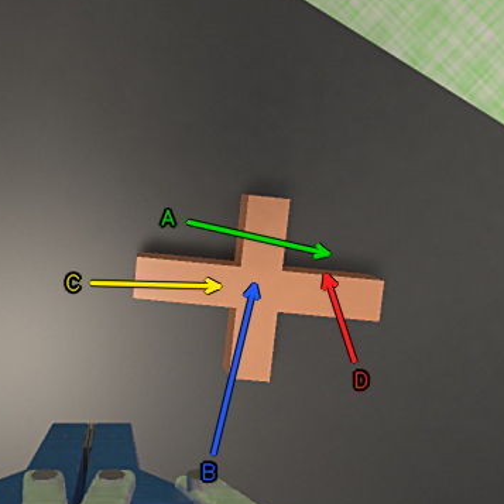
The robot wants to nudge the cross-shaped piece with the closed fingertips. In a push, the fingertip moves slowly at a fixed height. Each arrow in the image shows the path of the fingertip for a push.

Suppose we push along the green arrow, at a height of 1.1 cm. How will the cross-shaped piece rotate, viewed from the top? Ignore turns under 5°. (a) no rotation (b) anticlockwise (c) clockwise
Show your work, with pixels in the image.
The push goes from (188, 222) to (327, 253).
In the image, it goes mostly right.
The center of mass is at (255, 285).
The push's line passes above the center of mass.
Pushing right, above the center of mass, turns it clockwise.
Answer: c
